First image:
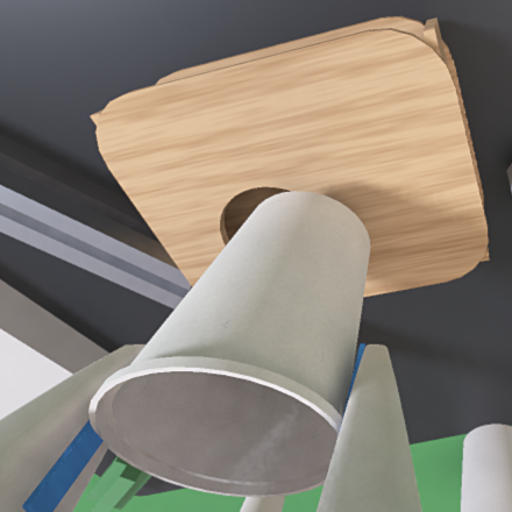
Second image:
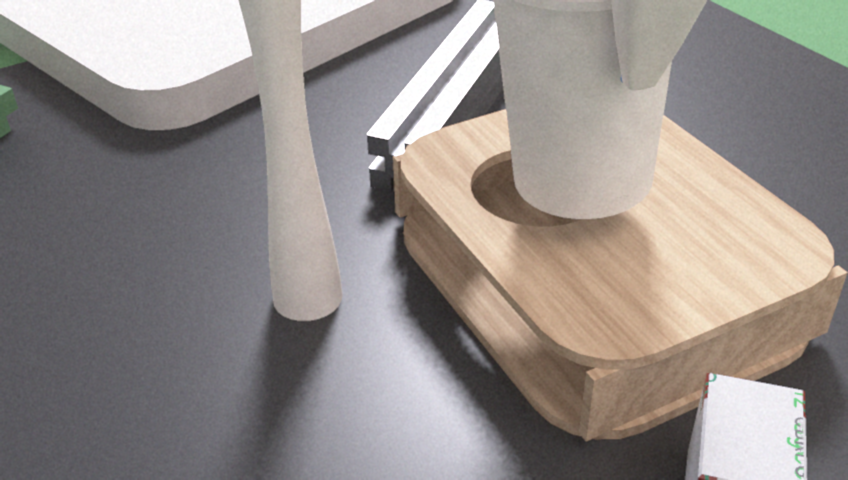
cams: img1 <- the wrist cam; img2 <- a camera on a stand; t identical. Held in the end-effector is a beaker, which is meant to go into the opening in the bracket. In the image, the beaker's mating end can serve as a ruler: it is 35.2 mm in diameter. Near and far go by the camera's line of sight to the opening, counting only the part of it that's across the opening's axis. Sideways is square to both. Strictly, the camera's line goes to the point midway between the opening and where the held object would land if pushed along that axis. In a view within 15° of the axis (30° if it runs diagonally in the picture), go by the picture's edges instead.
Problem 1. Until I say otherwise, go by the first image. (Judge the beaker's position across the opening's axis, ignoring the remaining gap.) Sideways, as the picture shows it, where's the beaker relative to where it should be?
Too far right
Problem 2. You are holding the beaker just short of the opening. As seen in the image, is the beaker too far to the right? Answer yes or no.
Yes
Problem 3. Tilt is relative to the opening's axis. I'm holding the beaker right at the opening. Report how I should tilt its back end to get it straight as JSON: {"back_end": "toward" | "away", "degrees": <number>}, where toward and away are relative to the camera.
{"back_end": "toward", "degrees": 4}
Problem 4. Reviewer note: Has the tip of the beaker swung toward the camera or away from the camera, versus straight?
The tip has swung 4° toward the camera.
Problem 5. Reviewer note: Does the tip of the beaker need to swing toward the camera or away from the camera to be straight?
The tip needs to swing 4° away from the camera.
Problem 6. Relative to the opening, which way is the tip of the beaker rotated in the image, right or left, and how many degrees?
Left, 2 degrees
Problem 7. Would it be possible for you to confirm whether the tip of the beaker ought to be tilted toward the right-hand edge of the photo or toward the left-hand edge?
It ought to be tilted toward the right-hand edge.
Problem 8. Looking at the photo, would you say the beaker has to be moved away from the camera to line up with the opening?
Yes
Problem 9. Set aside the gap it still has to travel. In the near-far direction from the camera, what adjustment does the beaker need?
Move it farther from the camera.
